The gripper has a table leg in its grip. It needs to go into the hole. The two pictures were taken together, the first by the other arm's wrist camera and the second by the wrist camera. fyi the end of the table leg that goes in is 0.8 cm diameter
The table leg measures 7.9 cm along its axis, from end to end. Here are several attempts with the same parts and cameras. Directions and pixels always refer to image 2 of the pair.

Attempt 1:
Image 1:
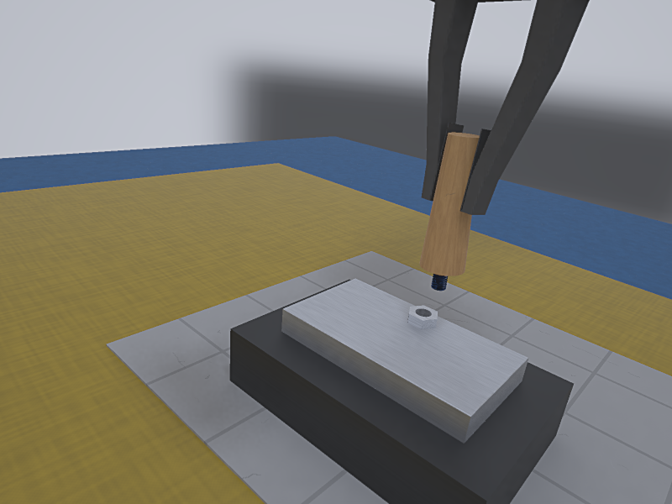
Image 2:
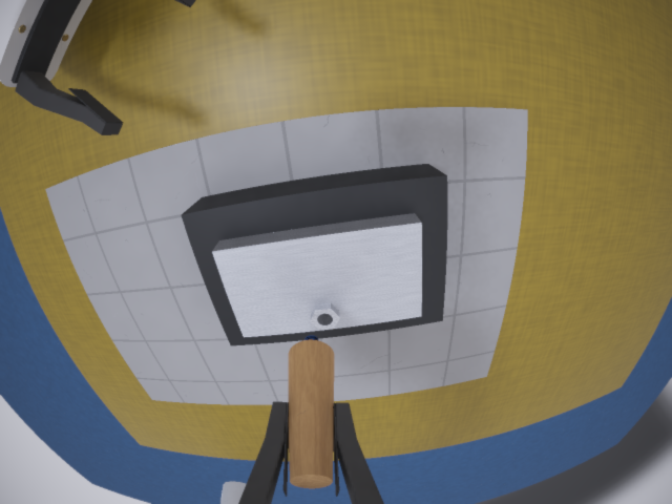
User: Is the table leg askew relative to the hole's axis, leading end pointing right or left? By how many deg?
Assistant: 1° left
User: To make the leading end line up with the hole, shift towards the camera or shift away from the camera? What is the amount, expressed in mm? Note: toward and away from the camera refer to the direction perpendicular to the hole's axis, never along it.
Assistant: 1 mm away
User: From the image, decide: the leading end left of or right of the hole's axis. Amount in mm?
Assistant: 7 mm left
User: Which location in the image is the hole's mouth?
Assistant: (325, 319)
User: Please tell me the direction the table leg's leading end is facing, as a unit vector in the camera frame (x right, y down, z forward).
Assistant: [-0.05, -0.45, 0.89]
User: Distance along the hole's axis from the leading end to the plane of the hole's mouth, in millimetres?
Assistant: 19 mm

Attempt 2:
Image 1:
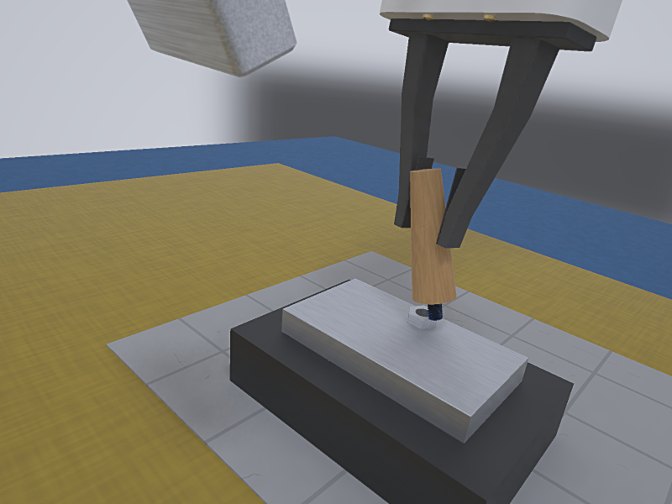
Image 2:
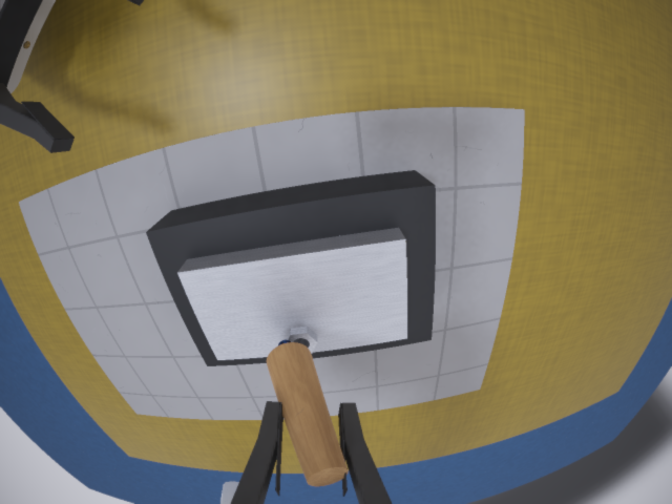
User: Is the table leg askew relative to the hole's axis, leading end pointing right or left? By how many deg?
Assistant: 14° left
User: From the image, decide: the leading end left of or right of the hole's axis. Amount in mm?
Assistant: 9 mm left
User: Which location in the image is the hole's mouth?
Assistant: (301, 344)
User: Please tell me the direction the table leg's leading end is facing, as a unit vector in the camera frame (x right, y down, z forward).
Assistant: [-0.31, -0.39, 0.87]
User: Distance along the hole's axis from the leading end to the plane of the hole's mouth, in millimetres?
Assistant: 1 mm

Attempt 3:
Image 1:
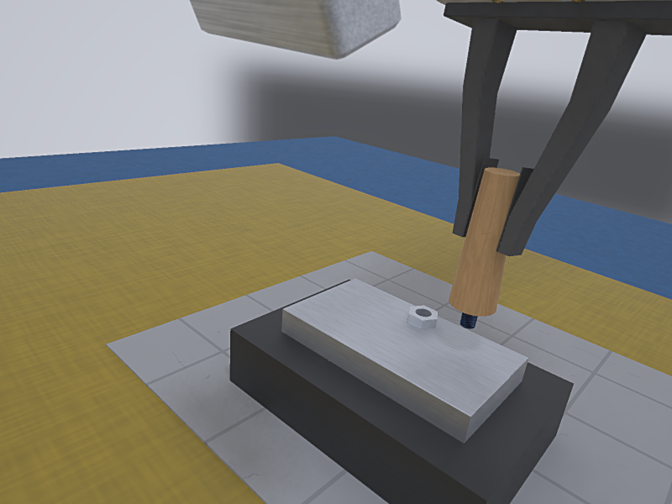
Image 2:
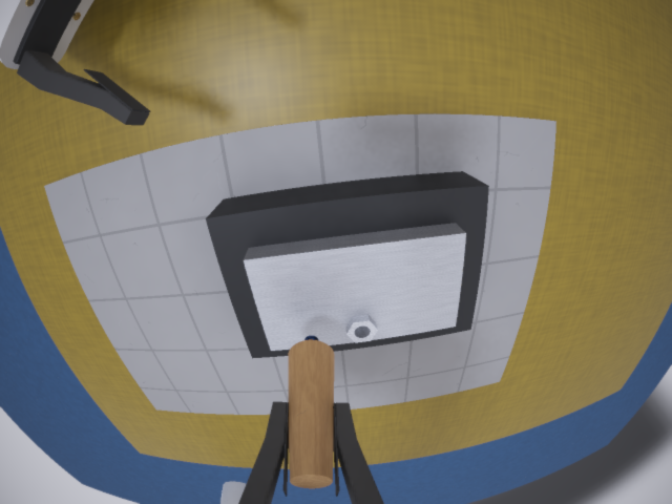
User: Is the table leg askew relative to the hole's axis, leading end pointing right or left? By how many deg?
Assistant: 0°
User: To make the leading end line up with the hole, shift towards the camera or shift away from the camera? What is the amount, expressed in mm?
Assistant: 3 mm away
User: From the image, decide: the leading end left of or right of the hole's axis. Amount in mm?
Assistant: 28 mm left
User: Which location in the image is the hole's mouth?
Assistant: (362, 332)
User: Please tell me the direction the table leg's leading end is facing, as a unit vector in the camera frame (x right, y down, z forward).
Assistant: [-0.05, -0.45, 0.89]
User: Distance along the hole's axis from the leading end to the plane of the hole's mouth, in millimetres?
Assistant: 7 mm
